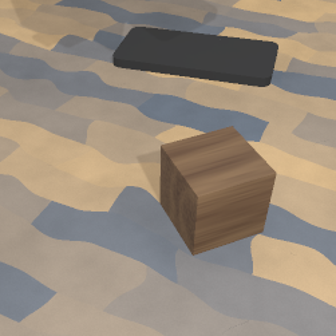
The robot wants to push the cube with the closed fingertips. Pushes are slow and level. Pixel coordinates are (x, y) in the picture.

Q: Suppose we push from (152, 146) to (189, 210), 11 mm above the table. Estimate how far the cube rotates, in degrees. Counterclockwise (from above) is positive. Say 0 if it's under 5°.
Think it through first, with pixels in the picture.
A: In the picture, it goes mostly down.
The center of mass is at (213, 189). Projected to the push's height, it's at (211, 204).
The push's line passes left of the center of mass.
Pushing down, left of the center of mass, turns it counterclockwise.
Answer: 24
